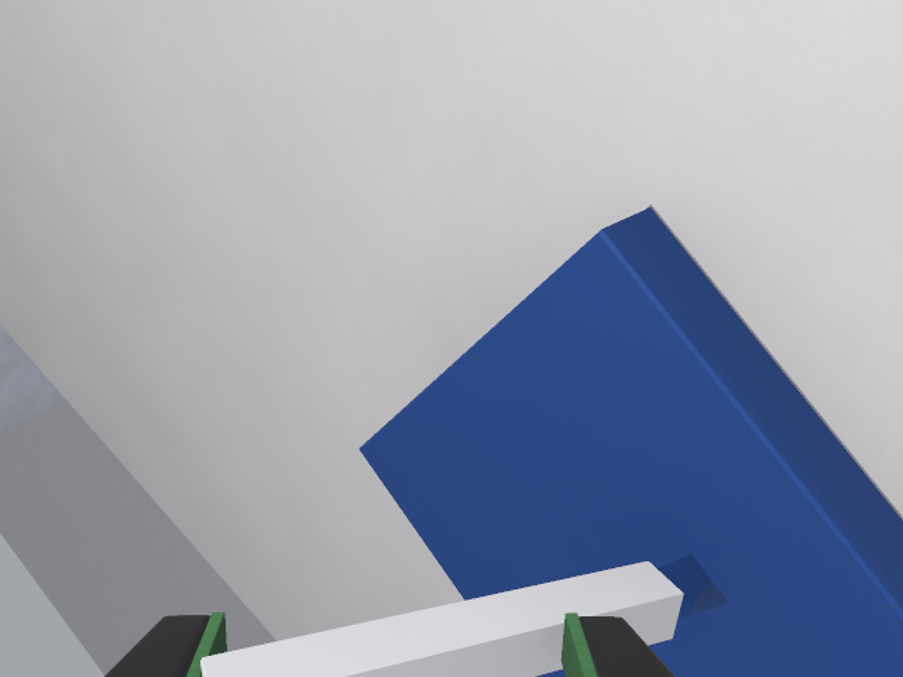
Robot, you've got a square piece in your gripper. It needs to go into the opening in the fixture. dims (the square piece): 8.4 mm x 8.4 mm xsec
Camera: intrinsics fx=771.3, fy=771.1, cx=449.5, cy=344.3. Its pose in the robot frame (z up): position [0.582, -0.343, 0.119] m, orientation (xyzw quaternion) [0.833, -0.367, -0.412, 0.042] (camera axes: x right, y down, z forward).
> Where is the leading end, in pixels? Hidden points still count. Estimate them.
(661, 598)
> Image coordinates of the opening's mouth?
(687, 586)
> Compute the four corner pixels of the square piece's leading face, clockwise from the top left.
(649, 560), (685, 593), (673, 638), (639, 603)
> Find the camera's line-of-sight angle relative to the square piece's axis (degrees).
53
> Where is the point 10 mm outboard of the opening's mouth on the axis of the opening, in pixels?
(664, 621)
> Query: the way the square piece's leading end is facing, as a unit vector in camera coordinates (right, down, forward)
[0.90, -0.05, 0.43]
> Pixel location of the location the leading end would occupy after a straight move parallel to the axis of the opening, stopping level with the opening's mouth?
(684, 565)
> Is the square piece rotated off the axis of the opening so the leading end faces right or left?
right
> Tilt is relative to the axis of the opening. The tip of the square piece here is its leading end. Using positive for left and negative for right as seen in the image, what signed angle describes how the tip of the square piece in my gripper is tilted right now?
-29°
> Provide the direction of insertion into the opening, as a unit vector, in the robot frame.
[-0.12, 0.02, -0.99]
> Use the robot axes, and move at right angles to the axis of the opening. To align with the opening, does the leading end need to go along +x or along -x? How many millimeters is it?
3 mm -x
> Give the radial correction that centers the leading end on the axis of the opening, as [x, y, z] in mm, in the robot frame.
[-2.6, -3.1, 0.3]
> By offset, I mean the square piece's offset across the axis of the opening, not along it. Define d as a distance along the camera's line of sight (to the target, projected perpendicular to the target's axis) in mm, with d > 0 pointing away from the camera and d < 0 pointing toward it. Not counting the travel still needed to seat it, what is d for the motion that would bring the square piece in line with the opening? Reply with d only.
3
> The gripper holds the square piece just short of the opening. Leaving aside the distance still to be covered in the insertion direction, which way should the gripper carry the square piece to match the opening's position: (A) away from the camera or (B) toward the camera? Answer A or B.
A
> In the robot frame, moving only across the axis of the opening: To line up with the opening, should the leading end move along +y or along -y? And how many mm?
3 mm -y
